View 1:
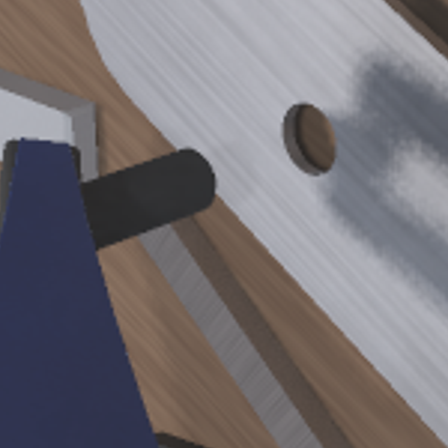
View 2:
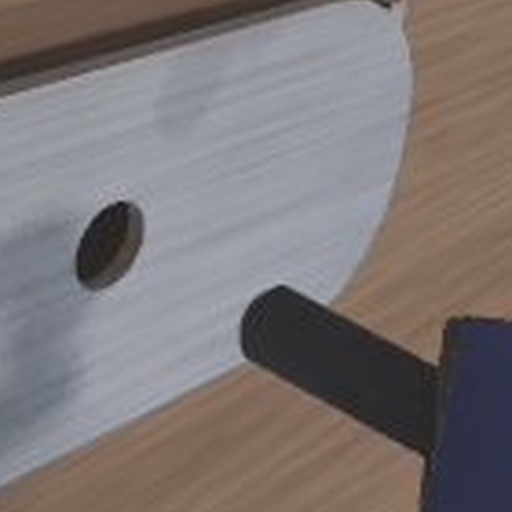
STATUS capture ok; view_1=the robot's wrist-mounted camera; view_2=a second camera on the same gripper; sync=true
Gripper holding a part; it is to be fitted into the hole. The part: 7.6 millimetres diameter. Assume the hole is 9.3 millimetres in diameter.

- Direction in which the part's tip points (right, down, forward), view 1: [0.76, -0.30, 0.57]
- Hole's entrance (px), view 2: (110, 246)
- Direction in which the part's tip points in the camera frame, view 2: [-0.84, -0.45, 0.29]
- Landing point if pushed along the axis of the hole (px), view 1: (304, 139)
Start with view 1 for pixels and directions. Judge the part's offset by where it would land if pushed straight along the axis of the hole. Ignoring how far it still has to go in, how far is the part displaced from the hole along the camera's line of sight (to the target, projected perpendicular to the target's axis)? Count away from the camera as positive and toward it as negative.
+1 mm
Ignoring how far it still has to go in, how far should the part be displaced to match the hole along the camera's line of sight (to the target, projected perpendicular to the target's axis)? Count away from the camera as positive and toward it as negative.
-1 mm
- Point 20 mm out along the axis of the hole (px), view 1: (187, 182)
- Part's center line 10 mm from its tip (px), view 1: (134, 200)
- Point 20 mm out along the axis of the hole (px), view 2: (276, 337)
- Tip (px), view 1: (200, 177)
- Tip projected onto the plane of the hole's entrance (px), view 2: (115, 239)
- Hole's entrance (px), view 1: (308, 139)
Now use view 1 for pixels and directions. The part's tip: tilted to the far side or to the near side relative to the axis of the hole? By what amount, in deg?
0.0°
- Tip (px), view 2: (258, 317)
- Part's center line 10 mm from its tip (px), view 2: (345, 365)
